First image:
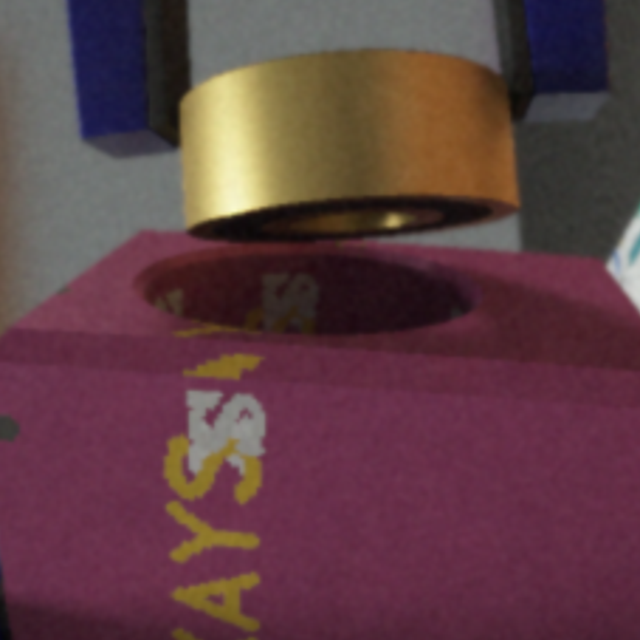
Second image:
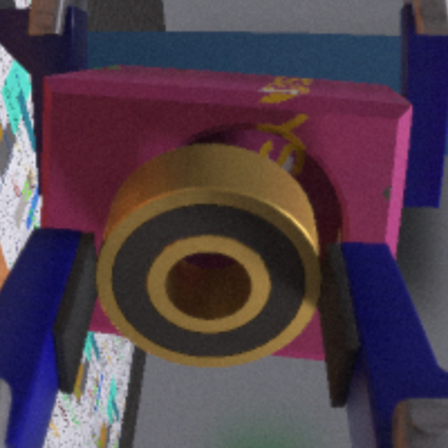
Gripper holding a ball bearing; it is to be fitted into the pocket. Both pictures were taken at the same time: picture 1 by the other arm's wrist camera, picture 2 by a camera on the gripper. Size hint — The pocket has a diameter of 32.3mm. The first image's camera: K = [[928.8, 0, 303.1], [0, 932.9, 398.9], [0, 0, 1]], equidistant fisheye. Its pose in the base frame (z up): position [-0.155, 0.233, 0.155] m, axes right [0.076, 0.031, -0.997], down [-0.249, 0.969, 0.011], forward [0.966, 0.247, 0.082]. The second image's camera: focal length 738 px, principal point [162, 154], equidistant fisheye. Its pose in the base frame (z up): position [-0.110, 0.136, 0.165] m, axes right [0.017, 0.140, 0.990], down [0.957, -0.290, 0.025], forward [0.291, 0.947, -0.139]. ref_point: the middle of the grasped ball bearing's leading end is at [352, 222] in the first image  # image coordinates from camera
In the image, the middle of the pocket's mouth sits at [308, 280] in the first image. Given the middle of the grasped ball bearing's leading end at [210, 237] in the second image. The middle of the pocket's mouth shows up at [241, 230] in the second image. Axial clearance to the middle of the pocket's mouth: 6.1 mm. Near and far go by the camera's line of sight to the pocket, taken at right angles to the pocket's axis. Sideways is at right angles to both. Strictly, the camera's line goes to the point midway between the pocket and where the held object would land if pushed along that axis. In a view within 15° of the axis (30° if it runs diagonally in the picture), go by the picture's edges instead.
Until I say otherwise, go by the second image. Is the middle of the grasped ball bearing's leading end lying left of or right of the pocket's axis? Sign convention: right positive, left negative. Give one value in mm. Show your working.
Leading end at [210, 237], pocket at [241, 230]
Gap along the axis ≈ 6.1 mm
Pushed straight in, it lands at [216, 227]
Its miss has a component of 24.3 px left
Scale that way ≈ 6.25 px/mm
Offset = 24.3 / 6.25 = 3.9 mm
Answer: -3.9

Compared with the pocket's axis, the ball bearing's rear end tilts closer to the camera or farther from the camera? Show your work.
Leading end at [210, 237]
10 mm back along its center line: [208, 276]
If it were straight, that would be at [200, 256]
The difference has a component of 16.2 px farther from the camera
At about 6.7 px/mm, that's 16.2 / 6.7 = 2.4 mm
Its rear end leans asin(2.4 / 10) = 14° that way, so its leading end points closer to the camera
Answer: farther
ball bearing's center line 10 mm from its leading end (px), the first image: [345, 121]
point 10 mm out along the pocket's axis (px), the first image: [311, 179]
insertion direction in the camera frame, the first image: [-0.03, 0.93, 0.38]
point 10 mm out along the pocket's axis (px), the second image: [234, 248]
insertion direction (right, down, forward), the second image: [0.21, -0.16, 0.96]
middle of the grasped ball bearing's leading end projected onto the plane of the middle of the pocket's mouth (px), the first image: [349, 283]

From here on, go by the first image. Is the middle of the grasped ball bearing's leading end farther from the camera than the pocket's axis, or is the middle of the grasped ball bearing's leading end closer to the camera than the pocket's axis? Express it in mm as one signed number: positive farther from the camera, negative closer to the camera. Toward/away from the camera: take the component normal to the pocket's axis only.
-0.5
